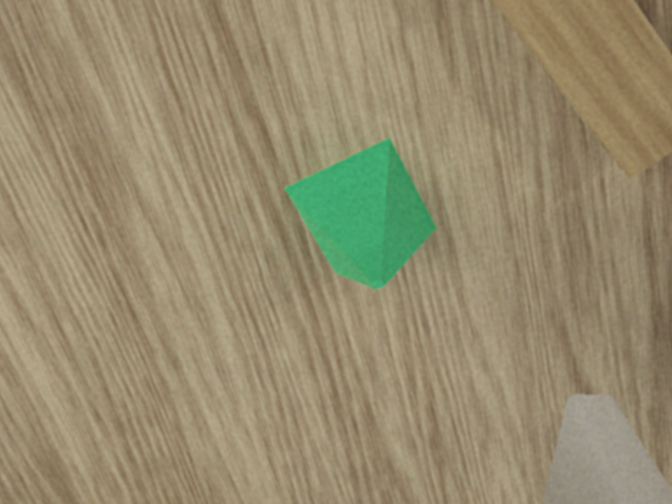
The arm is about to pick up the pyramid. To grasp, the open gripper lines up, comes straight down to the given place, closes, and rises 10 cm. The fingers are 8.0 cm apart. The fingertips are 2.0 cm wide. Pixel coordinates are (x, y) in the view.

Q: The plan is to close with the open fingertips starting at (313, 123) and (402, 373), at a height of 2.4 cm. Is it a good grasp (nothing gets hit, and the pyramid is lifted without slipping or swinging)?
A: Yes
